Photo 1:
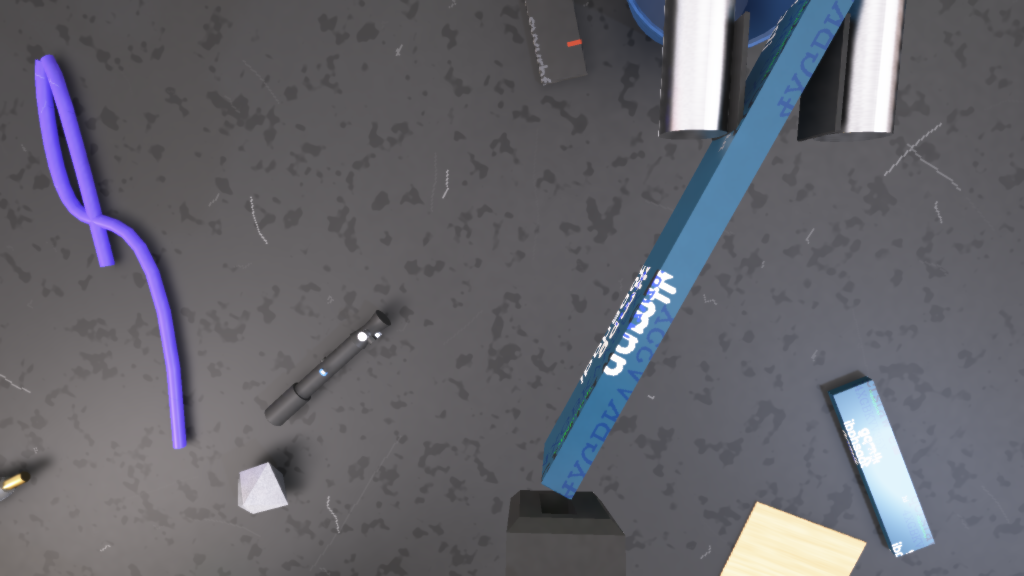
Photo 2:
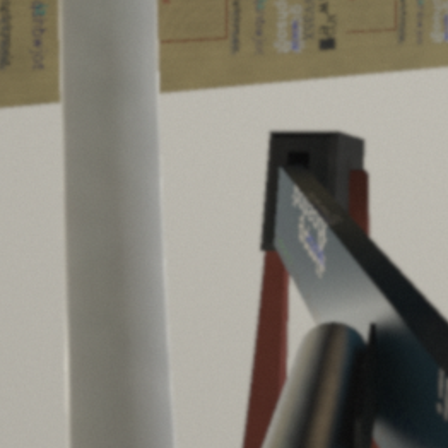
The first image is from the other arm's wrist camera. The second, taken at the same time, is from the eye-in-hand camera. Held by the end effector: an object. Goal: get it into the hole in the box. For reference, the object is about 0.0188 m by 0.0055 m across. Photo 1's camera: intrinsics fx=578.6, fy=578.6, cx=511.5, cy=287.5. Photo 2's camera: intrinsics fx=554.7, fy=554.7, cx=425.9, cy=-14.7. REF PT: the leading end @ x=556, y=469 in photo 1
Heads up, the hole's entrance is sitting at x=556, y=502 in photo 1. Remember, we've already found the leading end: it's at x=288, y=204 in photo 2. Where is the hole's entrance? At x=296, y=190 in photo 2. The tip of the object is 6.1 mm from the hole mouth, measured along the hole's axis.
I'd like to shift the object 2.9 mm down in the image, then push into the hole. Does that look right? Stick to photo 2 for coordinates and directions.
No. That move goes the wrong way. Tilt the object's rear end 27° left and 14° up in the image, pivoting on its leading end. Move the object 2.9 mm up in the image. Then guide it straight in.

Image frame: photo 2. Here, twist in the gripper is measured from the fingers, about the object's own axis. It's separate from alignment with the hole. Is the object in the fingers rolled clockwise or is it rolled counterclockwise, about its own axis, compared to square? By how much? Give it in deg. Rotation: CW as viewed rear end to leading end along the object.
clockwise, 4°
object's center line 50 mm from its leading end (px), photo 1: x=695, y=220
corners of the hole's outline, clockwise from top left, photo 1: x=539, y=493, x=568, y=494, x=577, y=514, x=542, y=513
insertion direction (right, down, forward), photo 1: [-0.02, 0.98, -0.17]
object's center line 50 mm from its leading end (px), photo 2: x=357, y=304
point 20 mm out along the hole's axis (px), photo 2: x=275, y=194
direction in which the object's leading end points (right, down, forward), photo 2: [-0.45, 0.02, 0.89]
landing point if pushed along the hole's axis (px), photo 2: x=294, y=202
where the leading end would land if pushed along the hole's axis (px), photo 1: x=556, y=506
